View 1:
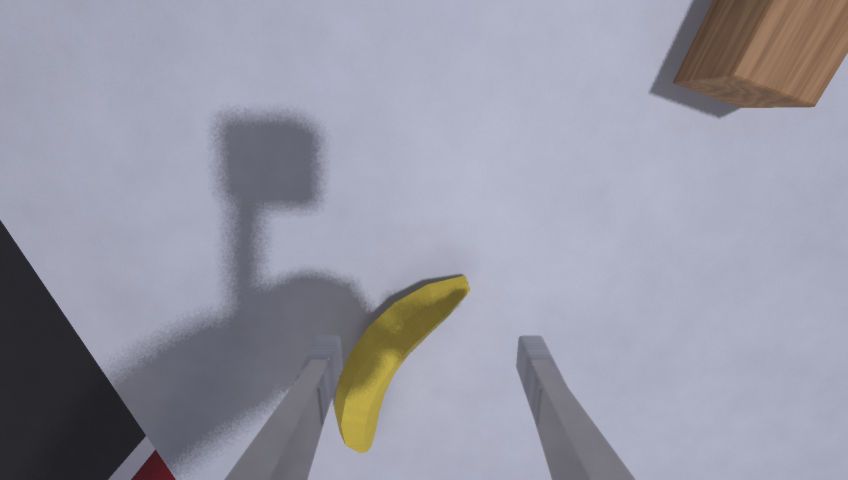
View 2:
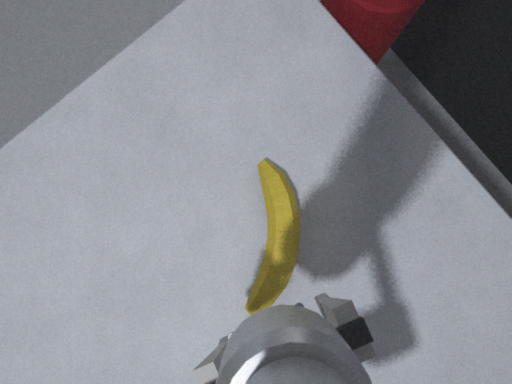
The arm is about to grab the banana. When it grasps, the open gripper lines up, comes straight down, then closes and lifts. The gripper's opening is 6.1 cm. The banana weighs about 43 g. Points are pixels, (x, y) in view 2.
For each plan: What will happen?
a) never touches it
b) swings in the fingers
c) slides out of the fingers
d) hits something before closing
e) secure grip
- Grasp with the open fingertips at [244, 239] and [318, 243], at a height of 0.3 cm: e
